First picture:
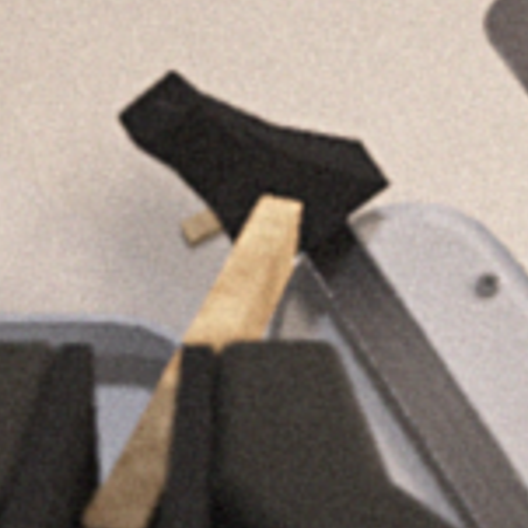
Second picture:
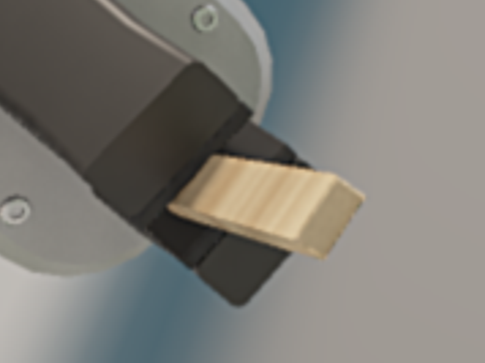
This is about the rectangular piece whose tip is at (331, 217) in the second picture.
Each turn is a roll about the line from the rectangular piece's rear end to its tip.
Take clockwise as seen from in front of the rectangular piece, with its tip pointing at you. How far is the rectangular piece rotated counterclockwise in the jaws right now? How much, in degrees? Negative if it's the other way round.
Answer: 5

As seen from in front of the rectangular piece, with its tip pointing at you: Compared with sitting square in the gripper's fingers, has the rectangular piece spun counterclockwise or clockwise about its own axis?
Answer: counterclockwise
